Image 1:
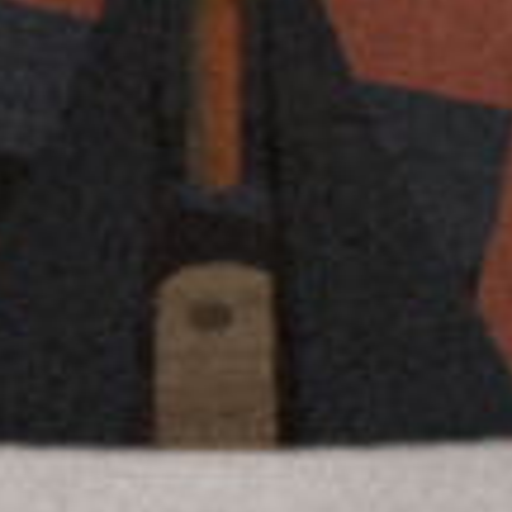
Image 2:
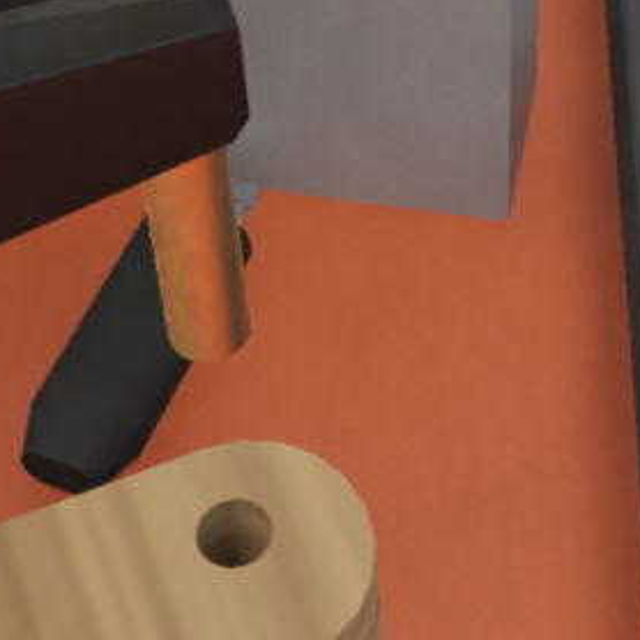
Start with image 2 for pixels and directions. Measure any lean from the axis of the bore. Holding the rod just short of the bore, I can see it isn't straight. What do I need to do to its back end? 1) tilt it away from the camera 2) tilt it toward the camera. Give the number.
2
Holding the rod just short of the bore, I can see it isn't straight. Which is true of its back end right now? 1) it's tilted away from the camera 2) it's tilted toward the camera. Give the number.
1
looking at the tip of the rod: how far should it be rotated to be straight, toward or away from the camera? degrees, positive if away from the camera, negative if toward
+2°
